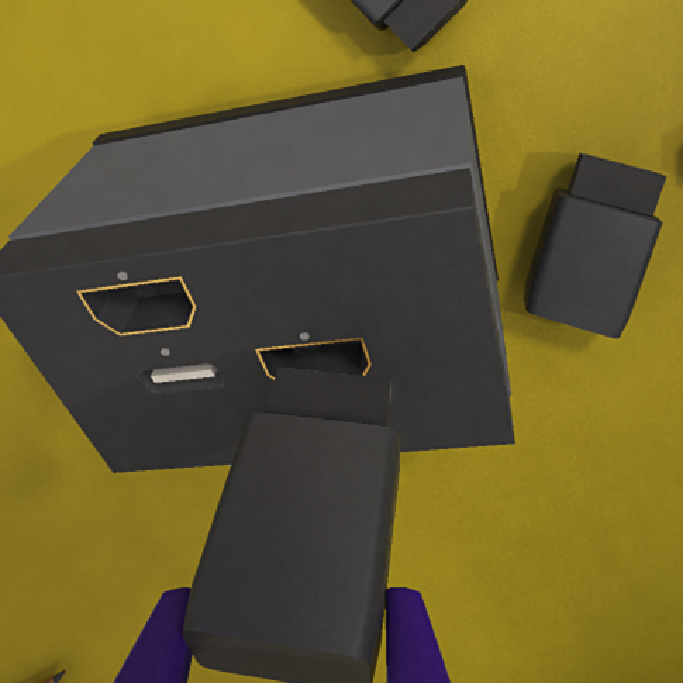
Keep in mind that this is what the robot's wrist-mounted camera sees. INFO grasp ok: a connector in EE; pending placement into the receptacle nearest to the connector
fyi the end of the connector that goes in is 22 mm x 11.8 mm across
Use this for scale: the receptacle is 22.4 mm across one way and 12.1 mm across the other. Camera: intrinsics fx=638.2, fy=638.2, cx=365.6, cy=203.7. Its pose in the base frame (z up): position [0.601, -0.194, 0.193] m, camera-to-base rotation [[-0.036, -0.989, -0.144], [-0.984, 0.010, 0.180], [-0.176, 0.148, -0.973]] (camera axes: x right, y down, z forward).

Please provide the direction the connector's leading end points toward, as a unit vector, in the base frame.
[0.49, -0.01, -0.87]
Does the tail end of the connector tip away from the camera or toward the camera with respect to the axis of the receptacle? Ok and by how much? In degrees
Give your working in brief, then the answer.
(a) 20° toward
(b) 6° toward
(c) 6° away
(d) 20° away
If it were straight, the connector would be seen about 50° from end-on
It's seen about 56° from end-on
Its tail end leans 56 - 50 = 6° away from the camera, so its leading end points toward the camera
So: c
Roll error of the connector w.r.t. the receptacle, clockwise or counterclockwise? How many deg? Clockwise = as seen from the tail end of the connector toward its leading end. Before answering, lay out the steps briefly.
Across its leading end, its midline runs from (281, 384) to (391, 396)
Matched to the receptacle, that would run from (284, 391) to (390, 388)
So it's rolled about 13° clockwise
So: 13° clockwise
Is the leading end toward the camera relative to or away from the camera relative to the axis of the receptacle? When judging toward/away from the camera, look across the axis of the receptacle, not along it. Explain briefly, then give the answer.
Leading end at (336, 390), receptacle at (316, 365)
Gap along the axis ≈ 9.5 mm
Pushed straight in, it lands at (341, 354)
Its miss has a component of 15.0 px toward the camera
Scale that way ≈ 3.28 px/mm
Offset = 15.0 / 3.28 = 4.6 mm
So: toward
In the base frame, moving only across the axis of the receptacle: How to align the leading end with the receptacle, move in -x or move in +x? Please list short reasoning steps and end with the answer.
Move right ≈ -4.8 mm, along [-0.21, -0.96, -0.16]
Move away from the camera ≈ 4.6 mm, along [-0.88, 0.26, -0.39]
x: -4.8 × -0.21 + 4.6 × -0.88 = -3.0 mm
So: -x
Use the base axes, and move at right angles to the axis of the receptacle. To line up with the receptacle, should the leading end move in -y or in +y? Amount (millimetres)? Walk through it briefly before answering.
Move right ≈ -4.8 mm, along [-0.21, -0.96, -0.16]
Move away from the camera ≈ 4.6 mm, along [-0.88, 0.26, -0.39]
y: -4.8 × -0.96 + 4.6 × 0.26 = 5.8 mm
So: 5.8 mm +y
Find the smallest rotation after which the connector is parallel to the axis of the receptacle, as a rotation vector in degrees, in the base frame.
[3, 5, 2]
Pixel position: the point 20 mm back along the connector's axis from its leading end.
(315, 487)
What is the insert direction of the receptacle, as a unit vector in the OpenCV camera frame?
[0.09, -0.55, 0.83]
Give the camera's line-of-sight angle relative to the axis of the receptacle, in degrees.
48
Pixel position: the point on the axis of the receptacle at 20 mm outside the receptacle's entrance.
(300, 446)
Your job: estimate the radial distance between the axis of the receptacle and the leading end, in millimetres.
6.7
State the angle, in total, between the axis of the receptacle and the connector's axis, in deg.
6
